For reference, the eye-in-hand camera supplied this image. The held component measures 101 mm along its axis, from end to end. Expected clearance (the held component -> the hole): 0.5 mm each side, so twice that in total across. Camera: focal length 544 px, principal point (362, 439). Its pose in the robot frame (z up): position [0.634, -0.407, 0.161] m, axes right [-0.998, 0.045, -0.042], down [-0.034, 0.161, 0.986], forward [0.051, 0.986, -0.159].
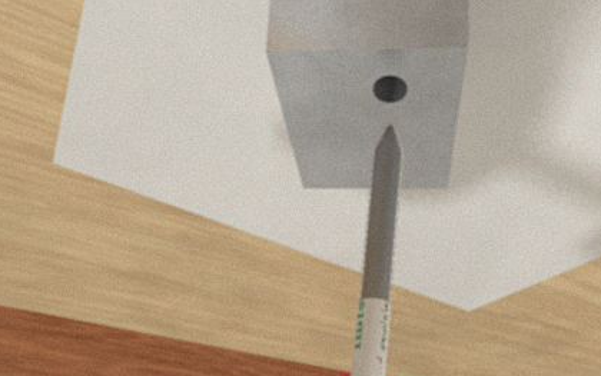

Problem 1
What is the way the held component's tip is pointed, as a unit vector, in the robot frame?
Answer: [-0.05, 0.02, -1.00]

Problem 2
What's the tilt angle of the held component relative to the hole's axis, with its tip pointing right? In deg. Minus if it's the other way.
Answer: 3

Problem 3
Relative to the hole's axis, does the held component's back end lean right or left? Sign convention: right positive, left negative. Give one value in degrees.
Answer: -3

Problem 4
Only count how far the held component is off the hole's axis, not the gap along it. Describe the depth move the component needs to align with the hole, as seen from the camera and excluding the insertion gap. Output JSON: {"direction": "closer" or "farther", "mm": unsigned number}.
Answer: {"direction": "closer", "mm": 0.8}

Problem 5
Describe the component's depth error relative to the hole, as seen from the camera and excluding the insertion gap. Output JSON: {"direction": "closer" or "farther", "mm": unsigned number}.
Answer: {"direction": "farther", "mm": 0.8}

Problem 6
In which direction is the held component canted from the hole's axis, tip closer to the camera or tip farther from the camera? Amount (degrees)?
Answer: 1 deg farther

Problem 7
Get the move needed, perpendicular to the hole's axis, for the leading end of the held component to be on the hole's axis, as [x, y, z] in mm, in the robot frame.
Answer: [0.4, -0.8, 0.0]

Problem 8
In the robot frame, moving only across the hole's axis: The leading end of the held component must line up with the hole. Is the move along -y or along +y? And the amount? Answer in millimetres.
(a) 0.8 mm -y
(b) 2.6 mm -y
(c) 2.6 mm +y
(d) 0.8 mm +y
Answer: a

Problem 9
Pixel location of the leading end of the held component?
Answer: (390, 125)

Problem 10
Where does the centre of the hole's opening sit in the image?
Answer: (389, 89)

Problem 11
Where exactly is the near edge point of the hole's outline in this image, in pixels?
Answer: (390, 75)

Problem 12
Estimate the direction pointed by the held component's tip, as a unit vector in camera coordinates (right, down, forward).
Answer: [0.09, -0.98, 0.17]

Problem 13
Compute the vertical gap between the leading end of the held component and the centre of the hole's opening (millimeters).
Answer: 9.9

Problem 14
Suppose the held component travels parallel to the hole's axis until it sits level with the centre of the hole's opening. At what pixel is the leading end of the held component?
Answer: (391, 92)

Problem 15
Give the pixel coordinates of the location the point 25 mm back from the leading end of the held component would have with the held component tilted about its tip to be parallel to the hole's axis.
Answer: (387, 213)
